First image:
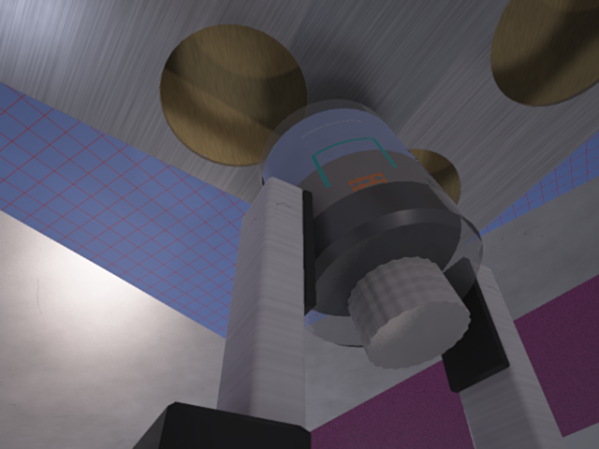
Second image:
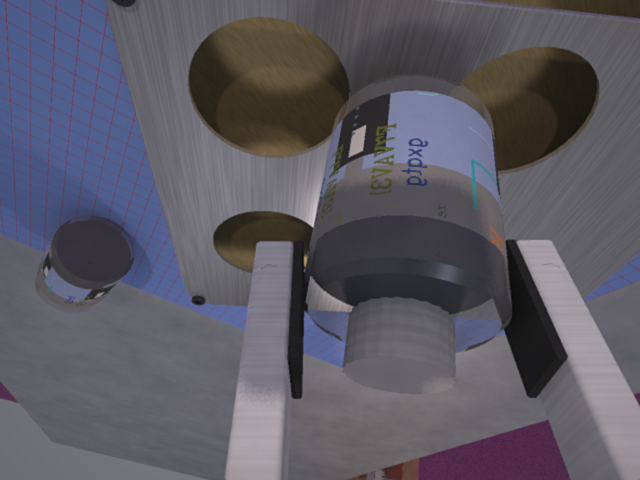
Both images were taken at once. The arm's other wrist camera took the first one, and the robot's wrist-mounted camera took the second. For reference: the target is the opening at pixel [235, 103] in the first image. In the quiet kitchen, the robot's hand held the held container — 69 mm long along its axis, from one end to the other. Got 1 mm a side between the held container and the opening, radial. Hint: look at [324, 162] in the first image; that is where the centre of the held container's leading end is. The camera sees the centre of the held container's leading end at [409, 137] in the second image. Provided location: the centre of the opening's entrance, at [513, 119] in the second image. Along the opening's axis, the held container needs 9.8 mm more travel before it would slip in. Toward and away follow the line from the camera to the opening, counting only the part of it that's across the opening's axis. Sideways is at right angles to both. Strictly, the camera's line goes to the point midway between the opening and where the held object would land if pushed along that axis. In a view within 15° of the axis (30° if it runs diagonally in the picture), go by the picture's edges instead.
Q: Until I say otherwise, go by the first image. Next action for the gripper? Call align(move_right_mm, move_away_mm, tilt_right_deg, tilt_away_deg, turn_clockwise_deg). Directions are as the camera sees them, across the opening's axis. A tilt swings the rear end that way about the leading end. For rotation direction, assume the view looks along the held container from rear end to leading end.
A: align(-26.9, -18.4, -9, -2, 0)
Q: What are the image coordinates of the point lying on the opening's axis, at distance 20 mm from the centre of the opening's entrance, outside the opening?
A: [232, 131]
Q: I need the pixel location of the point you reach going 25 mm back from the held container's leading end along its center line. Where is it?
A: [349, 207]
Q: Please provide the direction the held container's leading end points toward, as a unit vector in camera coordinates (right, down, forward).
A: [-0.23, -0.63, 0.75]
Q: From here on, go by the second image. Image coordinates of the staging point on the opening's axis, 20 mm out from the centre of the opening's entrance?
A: [532, 166]
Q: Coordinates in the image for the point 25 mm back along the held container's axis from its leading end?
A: [406, 205]
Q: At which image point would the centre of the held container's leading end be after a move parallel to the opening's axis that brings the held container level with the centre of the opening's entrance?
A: [406, 116]
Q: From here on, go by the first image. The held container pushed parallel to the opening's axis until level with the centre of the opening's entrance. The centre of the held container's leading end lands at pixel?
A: [321, 147]
